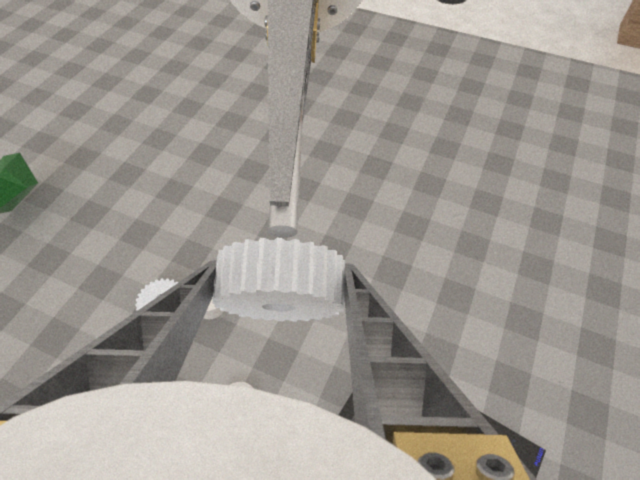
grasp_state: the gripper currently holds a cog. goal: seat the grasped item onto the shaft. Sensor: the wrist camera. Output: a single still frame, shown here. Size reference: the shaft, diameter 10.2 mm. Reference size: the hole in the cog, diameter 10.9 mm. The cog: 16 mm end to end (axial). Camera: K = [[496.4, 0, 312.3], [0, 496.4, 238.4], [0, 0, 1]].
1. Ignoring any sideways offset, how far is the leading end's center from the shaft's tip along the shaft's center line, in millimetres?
10.8 mm
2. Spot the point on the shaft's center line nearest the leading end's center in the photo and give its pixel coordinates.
(281, 260)
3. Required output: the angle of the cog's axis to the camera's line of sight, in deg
71
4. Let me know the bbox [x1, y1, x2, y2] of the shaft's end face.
[268, 225, 297, 237]
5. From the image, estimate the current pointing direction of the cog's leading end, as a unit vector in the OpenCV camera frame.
[0.03, -0.93, 0.36]
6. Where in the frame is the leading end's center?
(281, 260)
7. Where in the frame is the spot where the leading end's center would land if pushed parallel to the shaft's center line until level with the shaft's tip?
(283, 231)
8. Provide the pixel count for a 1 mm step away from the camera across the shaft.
1.2
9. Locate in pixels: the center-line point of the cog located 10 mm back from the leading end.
(279, 289)
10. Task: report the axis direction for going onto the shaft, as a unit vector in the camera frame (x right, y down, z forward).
[0.03, -0.91, 0.40]
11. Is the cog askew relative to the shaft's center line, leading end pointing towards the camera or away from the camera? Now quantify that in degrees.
3° towards
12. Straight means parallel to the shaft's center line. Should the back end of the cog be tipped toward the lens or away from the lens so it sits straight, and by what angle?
Toward the lens, 3°
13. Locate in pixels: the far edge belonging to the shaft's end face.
(282, 237)
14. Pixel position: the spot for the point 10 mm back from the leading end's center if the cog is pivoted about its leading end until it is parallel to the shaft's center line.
(279, 289)
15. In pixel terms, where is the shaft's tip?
(282, 231)
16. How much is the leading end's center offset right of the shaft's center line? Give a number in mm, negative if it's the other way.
0.1
